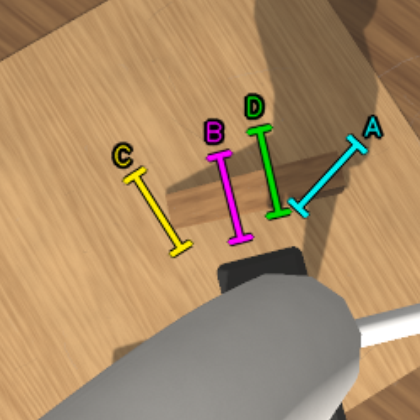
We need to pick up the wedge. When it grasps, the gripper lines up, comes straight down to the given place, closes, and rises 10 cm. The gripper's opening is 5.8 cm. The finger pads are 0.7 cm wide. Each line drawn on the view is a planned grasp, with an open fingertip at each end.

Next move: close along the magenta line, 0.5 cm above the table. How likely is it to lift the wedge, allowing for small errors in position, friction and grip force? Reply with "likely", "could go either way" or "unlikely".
likely
